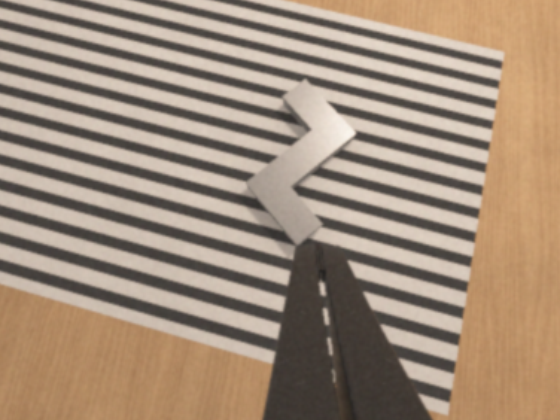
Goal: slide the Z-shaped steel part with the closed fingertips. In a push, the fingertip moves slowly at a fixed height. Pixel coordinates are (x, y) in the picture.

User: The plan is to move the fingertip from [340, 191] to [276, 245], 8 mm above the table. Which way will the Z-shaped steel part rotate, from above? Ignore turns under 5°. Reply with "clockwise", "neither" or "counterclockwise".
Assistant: clockwise
